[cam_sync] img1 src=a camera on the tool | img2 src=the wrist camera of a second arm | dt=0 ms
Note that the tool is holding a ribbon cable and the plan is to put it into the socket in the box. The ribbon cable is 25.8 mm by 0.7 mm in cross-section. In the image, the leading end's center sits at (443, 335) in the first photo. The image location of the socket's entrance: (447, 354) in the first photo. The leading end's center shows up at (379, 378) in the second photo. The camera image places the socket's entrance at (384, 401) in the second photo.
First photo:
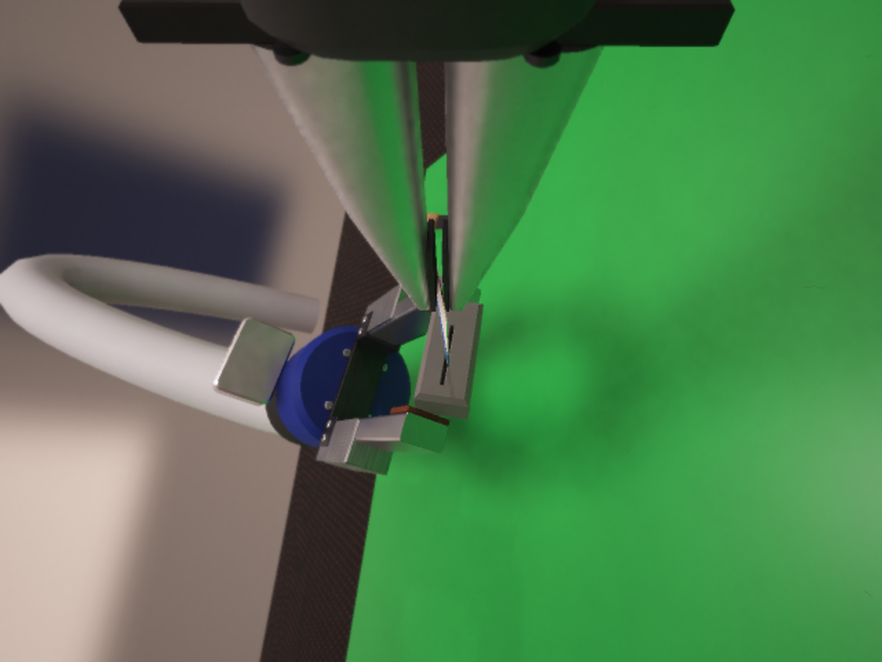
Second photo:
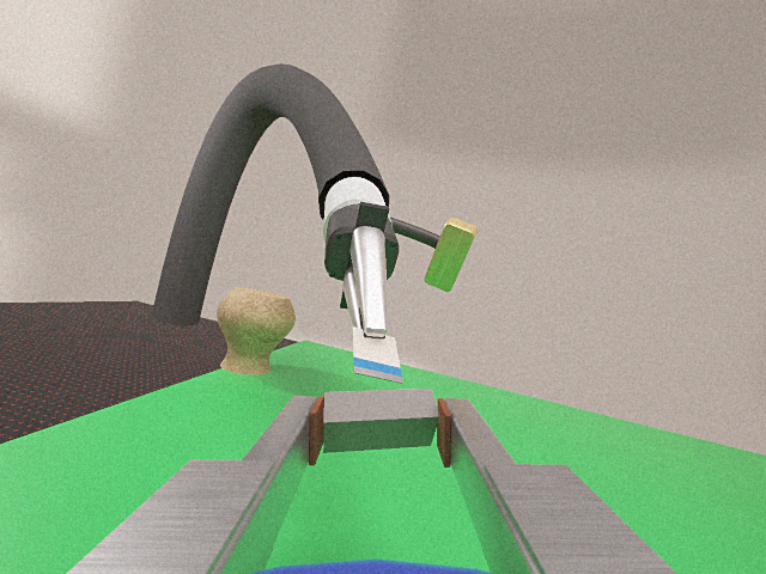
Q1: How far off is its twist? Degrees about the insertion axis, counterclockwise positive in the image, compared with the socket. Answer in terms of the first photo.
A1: +18

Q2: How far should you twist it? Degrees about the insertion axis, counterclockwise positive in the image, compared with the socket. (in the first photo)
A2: -18

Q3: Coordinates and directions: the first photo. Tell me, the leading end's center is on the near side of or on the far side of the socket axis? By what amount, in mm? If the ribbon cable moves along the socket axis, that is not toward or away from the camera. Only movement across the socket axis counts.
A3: 2 mm to the far side

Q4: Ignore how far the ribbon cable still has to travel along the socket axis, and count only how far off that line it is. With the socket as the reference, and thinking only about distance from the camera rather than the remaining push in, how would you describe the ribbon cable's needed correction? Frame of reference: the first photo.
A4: Closer to the camera

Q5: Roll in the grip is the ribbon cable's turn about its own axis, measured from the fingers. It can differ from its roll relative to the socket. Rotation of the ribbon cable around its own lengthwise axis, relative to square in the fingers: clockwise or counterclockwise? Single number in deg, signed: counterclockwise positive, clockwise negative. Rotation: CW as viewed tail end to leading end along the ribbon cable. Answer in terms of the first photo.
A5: 11

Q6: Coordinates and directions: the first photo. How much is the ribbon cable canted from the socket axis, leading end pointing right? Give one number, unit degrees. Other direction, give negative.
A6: 0
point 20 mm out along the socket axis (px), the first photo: (446, 329)
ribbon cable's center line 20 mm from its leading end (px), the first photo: (441, 308)
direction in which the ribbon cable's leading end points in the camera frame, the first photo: [0.01, 0.48, 0.88]
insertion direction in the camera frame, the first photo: [0.01, 0.50, 0.86]
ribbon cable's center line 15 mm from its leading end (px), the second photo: (376, 355)
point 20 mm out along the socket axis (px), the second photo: (379, 368)
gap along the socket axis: 12 mm
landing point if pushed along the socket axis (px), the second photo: (382, 399)
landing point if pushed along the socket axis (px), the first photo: (443, 350)
